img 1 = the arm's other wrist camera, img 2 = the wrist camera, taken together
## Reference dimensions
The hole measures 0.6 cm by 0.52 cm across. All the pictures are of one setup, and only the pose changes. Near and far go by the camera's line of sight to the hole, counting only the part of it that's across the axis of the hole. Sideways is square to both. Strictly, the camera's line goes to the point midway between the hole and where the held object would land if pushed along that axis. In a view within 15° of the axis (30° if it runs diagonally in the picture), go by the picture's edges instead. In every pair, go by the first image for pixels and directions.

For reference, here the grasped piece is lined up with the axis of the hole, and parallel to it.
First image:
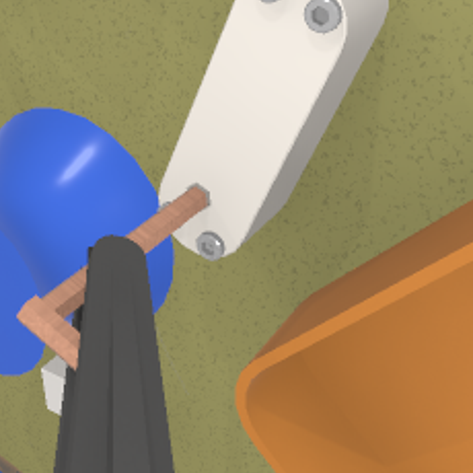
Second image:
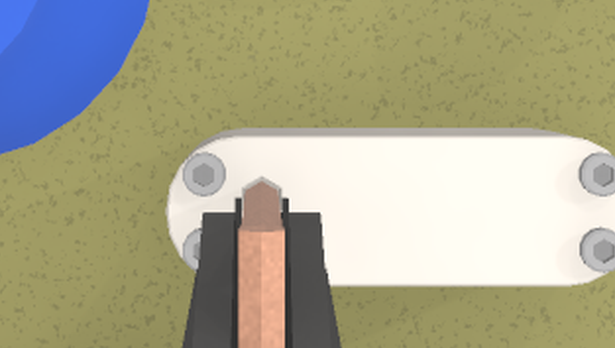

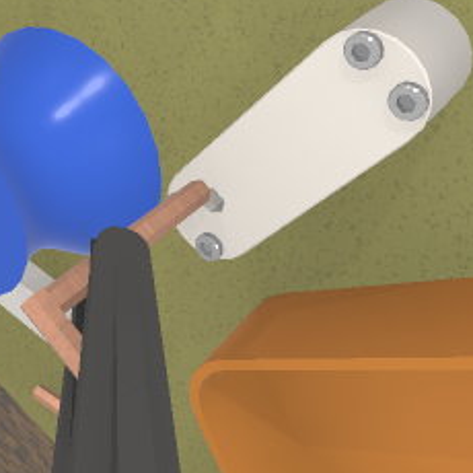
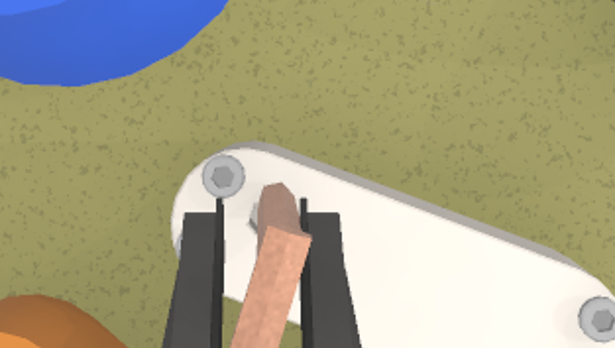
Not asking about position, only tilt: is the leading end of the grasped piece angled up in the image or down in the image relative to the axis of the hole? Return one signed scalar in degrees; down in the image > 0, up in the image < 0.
0
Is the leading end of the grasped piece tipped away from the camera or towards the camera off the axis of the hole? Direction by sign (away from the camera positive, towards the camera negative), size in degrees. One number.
3

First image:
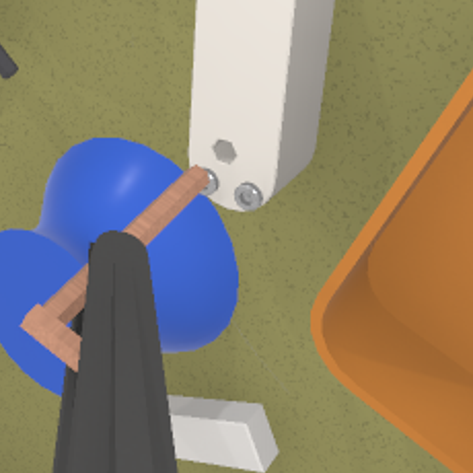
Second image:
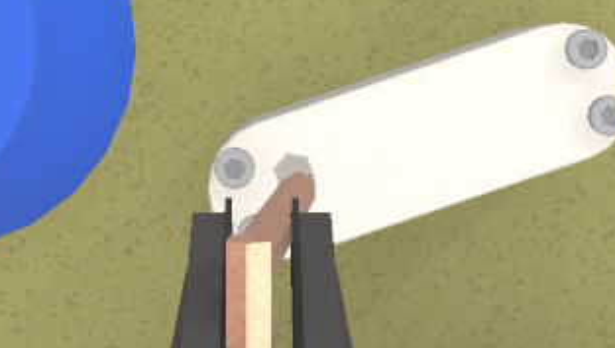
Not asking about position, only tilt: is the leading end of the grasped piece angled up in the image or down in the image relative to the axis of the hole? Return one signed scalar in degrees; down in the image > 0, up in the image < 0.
-6
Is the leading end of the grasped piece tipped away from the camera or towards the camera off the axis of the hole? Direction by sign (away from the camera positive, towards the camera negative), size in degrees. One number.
-6
